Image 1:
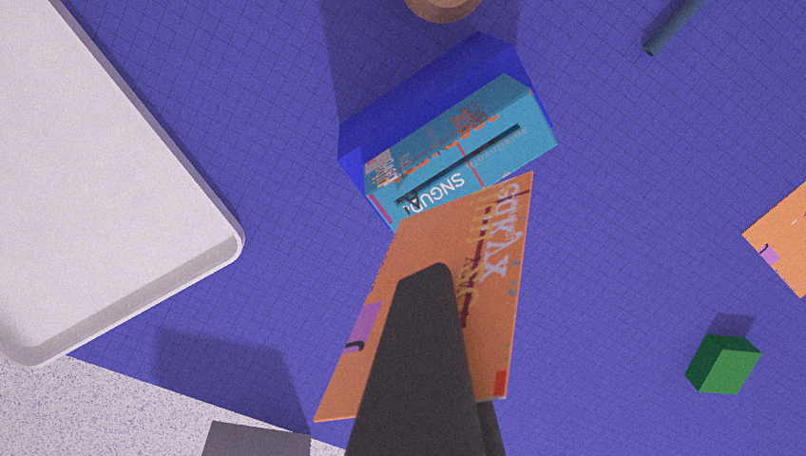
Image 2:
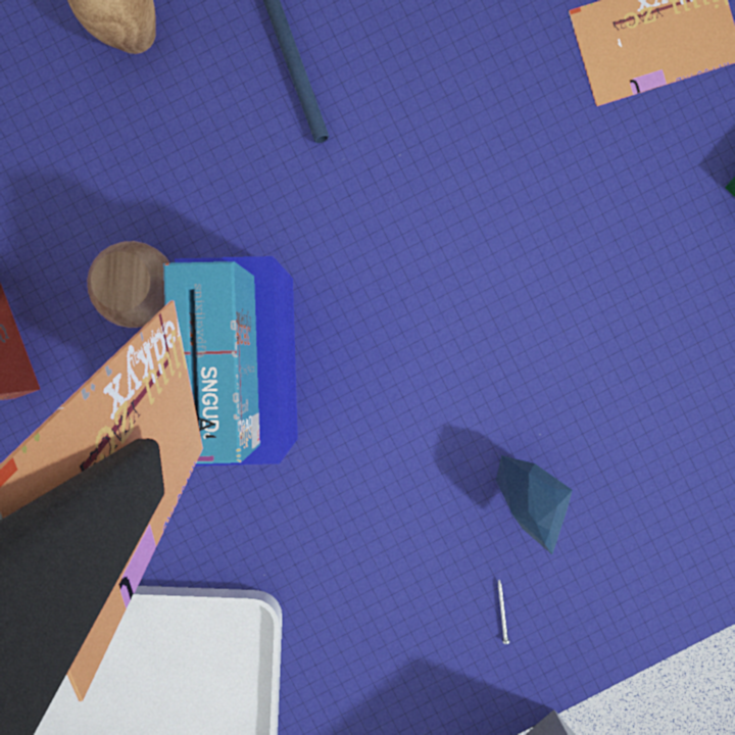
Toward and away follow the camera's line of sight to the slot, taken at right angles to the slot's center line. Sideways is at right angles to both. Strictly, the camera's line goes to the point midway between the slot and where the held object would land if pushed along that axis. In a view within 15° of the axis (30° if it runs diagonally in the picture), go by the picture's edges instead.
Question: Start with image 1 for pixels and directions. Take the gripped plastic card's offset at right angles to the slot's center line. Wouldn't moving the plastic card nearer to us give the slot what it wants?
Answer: Yes

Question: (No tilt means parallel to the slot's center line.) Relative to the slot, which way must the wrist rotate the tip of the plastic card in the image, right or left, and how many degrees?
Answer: Left, 24 degrees

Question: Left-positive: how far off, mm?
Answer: 4.1 mm

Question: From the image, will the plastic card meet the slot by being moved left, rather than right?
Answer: No
